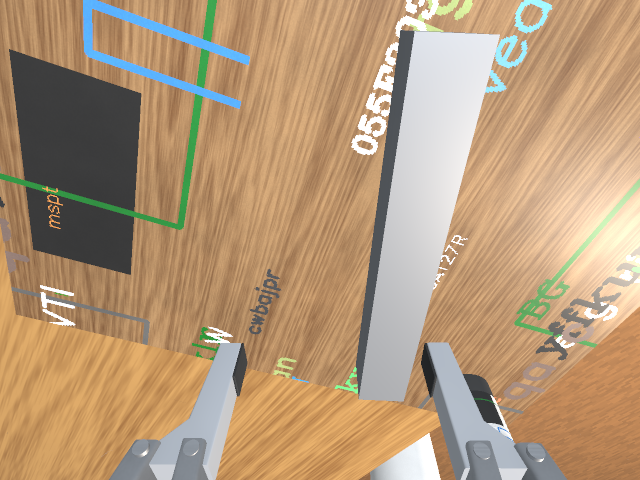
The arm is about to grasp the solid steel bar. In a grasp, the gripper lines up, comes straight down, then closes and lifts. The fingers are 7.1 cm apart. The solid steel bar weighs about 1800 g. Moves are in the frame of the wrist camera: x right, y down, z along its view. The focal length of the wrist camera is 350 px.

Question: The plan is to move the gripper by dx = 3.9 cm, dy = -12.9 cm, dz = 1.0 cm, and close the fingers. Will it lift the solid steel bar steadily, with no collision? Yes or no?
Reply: No

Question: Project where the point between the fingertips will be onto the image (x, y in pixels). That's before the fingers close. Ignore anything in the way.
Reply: [423, 46]

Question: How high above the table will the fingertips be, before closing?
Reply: 1.2 cm

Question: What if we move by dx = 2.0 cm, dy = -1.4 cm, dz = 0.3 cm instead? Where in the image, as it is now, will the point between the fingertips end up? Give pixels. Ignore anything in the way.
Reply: [380, 315]

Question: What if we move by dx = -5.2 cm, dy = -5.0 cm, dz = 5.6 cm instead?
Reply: [236, 232]

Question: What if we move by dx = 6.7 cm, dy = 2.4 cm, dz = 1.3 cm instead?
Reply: [484, 397]

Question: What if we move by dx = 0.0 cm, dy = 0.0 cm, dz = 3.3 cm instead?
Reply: [330, 331]
